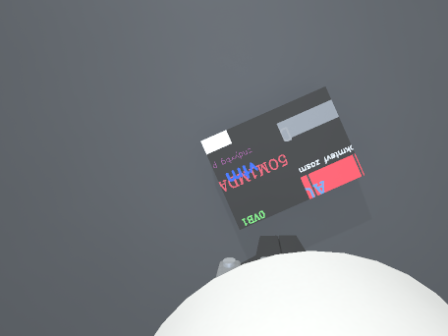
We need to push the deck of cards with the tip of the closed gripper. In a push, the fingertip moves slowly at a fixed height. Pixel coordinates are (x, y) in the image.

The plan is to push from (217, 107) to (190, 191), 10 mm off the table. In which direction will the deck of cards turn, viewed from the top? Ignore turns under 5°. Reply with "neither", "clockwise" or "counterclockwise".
counterclockwise
